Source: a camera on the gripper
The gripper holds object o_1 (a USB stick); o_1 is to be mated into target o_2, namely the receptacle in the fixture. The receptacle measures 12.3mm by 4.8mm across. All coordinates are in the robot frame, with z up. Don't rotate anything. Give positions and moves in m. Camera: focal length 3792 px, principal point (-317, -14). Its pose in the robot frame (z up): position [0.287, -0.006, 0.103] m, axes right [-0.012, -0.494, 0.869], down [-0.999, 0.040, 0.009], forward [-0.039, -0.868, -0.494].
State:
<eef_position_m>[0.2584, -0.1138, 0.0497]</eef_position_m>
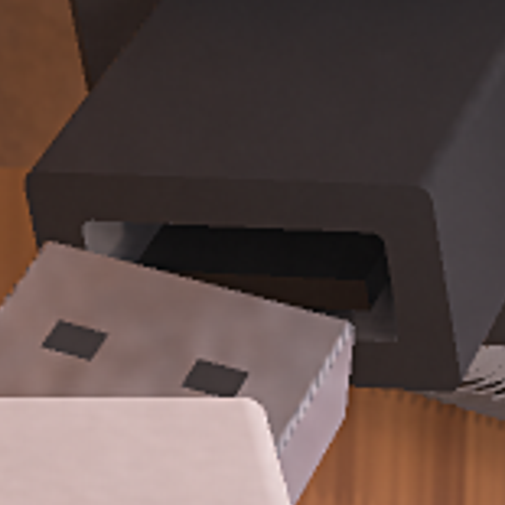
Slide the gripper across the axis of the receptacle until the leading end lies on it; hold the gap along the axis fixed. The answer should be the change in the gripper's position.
[-0.0019, -0.0009, -0.0010]
